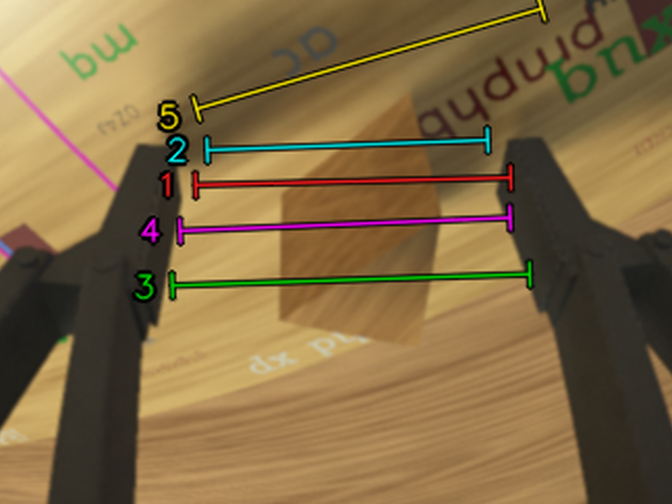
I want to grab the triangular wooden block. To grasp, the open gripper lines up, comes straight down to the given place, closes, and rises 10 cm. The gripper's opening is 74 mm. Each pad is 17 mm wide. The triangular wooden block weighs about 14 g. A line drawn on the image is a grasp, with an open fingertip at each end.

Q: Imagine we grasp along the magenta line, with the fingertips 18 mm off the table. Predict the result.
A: It's held firmly, and lifts cleanly.
